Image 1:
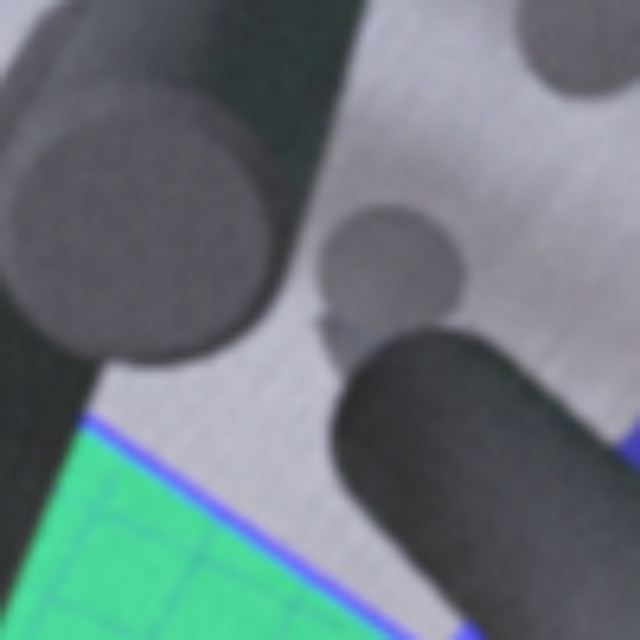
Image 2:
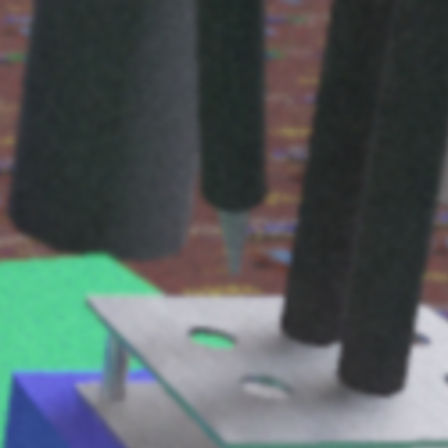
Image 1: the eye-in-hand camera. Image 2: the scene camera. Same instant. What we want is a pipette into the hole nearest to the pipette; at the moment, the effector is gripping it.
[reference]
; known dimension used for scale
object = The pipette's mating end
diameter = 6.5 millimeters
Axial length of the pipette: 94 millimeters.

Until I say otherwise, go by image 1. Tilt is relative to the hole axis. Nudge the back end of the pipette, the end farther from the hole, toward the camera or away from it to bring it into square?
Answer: Away from it

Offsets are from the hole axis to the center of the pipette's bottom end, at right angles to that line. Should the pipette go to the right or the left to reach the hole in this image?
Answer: The right

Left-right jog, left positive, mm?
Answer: -3.2 mm

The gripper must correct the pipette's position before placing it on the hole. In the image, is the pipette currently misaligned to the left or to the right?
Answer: To the left

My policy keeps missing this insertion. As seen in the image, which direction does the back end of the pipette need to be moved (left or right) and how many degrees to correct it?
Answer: Left, 21.4 degrees

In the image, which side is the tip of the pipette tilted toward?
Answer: Left

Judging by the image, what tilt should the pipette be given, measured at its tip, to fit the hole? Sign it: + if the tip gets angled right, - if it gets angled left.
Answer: 21.4°
